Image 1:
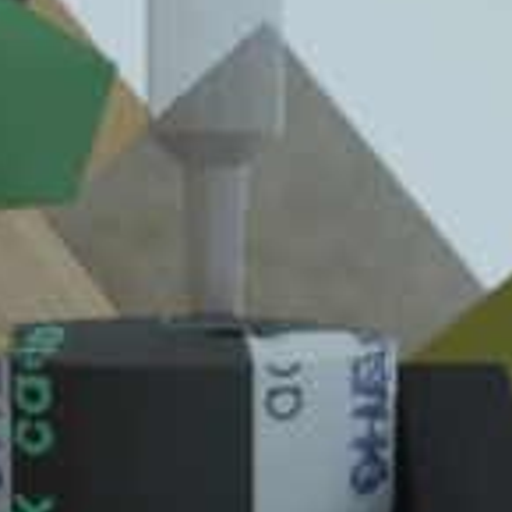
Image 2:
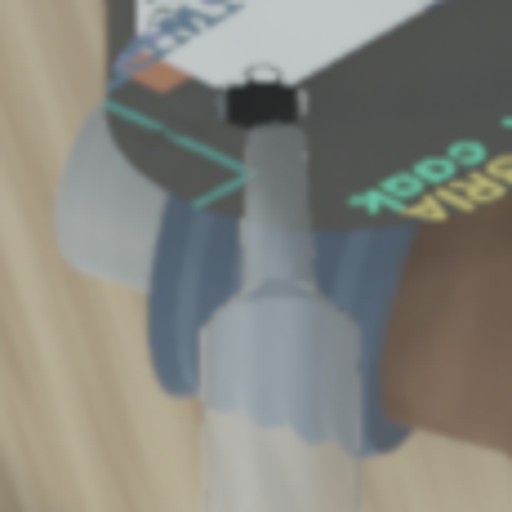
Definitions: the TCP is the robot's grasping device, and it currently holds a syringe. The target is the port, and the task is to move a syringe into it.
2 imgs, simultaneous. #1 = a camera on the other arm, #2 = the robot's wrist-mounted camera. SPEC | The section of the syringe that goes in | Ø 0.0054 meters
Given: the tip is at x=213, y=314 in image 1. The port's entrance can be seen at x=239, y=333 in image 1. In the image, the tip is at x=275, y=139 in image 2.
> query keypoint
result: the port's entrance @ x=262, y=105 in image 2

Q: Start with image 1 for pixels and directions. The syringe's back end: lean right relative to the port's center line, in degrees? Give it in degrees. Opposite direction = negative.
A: 0
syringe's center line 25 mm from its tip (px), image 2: x=281, y=460
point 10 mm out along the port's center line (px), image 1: x=239, y=214
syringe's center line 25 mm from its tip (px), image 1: x=214, y=12
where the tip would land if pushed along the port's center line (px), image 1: x=213, y=332
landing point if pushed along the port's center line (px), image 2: x=275, y=120
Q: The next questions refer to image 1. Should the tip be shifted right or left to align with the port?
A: right
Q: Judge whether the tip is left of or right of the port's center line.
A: left
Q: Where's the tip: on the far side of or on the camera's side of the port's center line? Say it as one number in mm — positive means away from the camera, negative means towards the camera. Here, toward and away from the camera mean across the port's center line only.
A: 0.8
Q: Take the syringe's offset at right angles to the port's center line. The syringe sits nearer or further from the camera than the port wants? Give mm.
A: Further, 0.8 mm.
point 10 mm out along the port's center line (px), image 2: x=264, y=232
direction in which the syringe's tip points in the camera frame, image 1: [0.00, 0.99, 0.14]
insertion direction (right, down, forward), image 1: [0.00, 0.99, 0.14]
